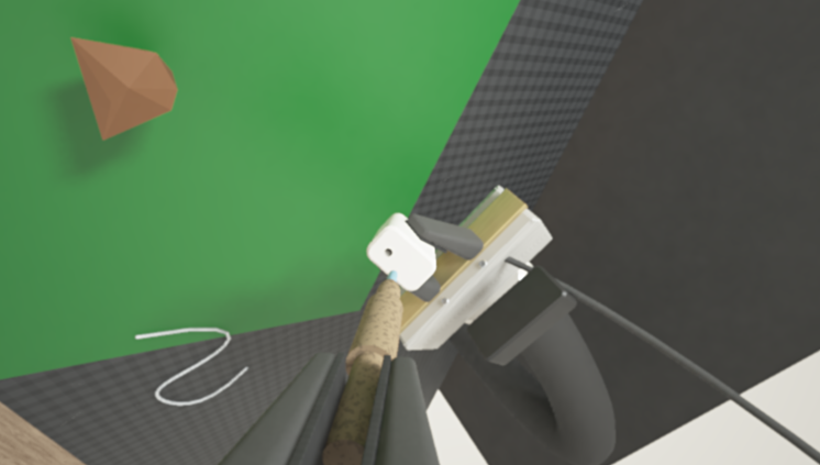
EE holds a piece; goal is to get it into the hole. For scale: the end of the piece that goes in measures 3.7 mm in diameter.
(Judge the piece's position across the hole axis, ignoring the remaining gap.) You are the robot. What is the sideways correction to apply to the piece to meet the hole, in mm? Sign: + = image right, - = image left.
-4.8 mm

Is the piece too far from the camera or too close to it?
Too far from the camera, by 0.9 mm.

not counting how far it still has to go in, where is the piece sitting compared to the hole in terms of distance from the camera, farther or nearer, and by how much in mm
farther, 0.9 mm

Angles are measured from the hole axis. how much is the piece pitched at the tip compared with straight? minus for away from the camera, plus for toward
+2°

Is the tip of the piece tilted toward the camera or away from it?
toward
